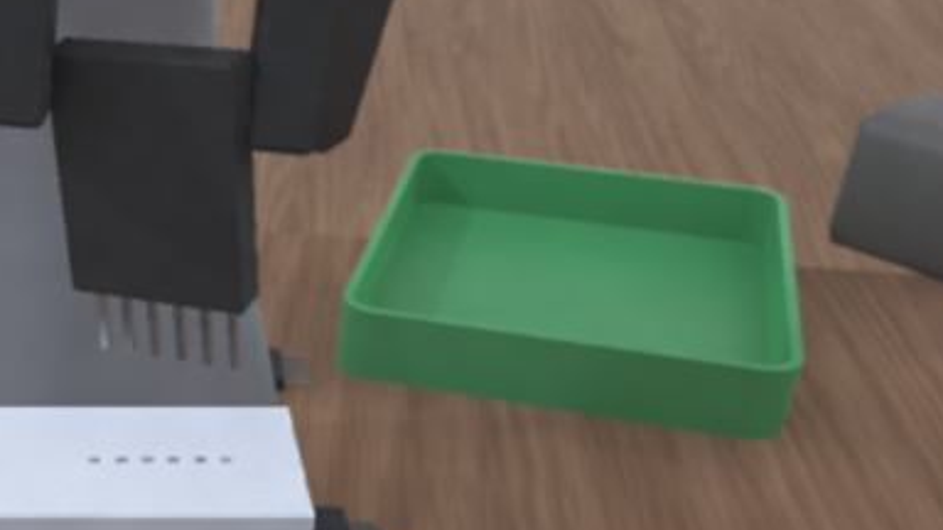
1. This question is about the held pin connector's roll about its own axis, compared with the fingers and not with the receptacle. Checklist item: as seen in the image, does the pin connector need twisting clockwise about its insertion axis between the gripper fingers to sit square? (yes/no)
No
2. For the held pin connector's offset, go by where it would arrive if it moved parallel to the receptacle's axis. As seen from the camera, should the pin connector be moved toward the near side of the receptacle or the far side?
far
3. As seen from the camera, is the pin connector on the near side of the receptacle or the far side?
near
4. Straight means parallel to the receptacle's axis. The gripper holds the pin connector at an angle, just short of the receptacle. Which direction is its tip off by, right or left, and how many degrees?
Right, 5 degrees
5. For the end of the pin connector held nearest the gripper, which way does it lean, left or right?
left
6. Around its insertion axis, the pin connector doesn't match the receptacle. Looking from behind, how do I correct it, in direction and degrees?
Counter-clockwise by 27°
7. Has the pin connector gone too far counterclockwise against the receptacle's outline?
No
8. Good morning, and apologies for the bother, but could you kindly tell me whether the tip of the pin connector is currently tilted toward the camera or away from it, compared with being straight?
Away
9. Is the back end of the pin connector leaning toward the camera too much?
Yes
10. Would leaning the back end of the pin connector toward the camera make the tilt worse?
Yes
